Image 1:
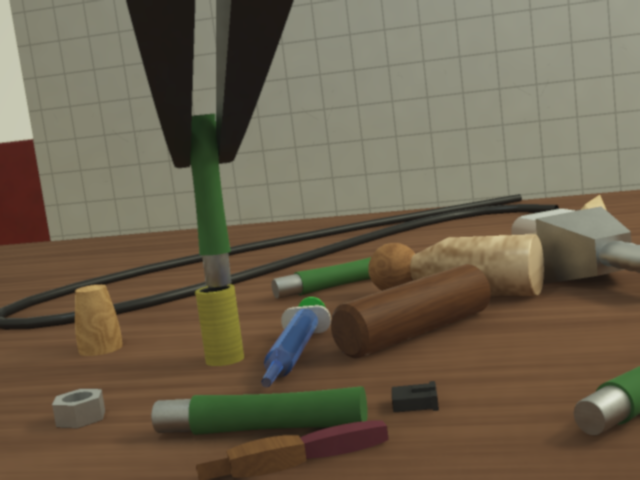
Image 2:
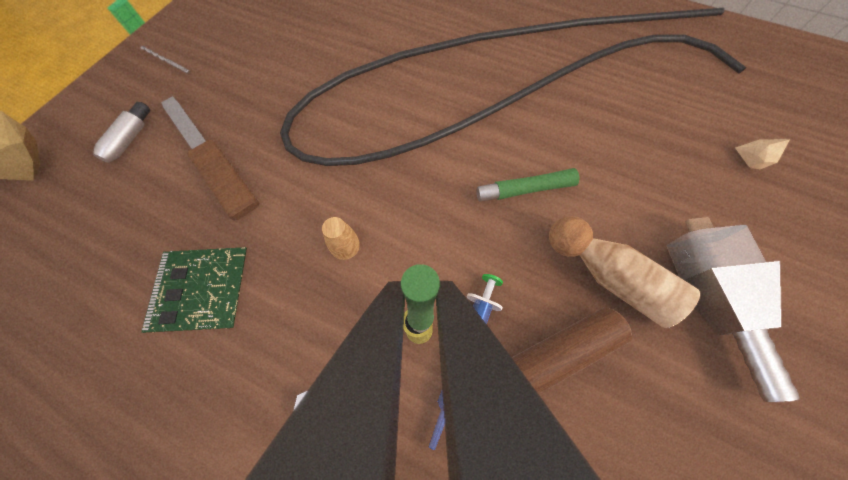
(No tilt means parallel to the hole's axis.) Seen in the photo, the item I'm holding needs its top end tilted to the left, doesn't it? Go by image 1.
Yes
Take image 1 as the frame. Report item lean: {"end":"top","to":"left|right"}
{"end":"top","to":"right"}
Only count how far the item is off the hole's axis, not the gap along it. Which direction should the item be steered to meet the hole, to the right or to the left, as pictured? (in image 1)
It should be steered to the left.
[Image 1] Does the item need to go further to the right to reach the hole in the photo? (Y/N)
N
